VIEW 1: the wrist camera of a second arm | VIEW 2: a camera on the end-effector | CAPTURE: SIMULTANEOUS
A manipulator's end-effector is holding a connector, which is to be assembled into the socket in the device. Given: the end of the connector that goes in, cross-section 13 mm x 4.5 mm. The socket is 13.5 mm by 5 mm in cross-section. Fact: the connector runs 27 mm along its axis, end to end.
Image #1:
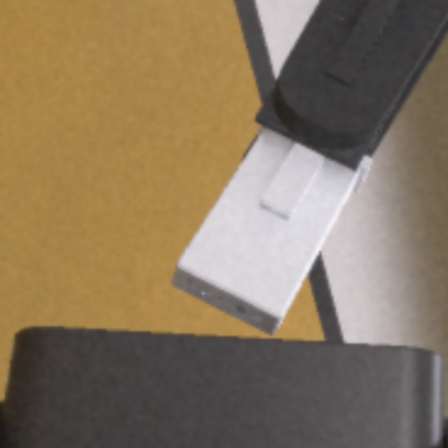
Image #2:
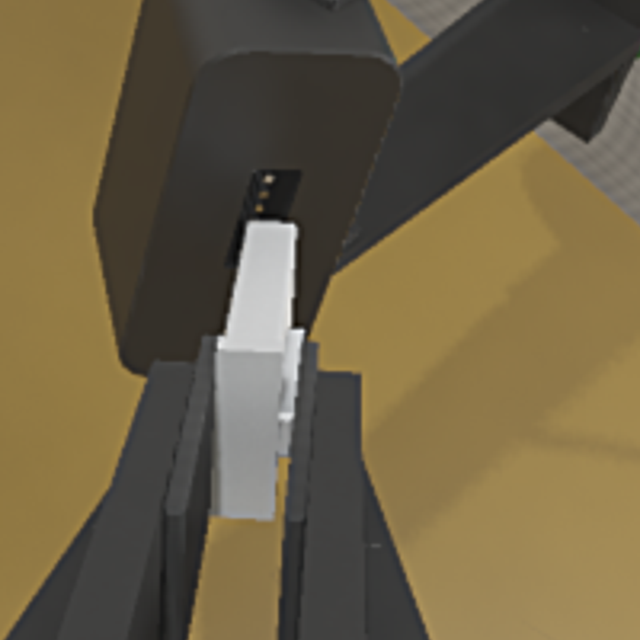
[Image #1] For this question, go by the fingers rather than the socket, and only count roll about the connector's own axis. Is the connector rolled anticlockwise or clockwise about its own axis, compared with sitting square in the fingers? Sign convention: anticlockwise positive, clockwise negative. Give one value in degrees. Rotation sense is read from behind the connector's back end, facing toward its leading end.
0
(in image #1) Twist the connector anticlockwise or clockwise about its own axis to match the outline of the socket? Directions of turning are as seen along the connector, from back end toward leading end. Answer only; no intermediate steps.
clockwise
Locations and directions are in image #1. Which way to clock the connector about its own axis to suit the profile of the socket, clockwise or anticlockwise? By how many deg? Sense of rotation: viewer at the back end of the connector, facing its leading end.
9° clockwise
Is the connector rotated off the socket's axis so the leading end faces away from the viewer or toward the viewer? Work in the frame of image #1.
toward
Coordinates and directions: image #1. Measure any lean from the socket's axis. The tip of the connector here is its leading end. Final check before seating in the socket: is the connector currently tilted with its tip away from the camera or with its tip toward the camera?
It is tilted with its tip 21° toward the camera.
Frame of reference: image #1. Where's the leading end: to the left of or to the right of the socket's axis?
left
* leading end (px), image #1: (224, 301)
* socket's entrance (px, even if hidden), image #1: (243, 356)
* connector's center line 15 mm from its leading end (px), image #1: (278, 209)
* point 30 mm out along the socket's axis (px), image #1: (263, 105)
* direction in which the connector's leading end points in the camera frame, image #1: [-0.38, 0.65, -0.66]
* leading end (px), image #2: (268, 285)
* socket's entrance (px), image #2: (262, 220)
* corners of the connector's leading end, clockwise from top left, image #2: (247, 220), (296, 222), (289, 349), (242, 346)
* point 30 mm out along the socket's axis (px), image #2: (344, 485)
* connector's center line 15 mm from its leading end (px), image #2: (257, 362)
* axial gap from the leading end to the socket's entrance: 6.0 mm
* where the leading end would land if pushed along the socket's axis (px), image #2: (254, 238)
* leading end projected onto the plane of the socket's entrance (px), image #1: (219, 355)
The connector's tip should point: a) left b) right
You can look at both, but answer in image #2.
a
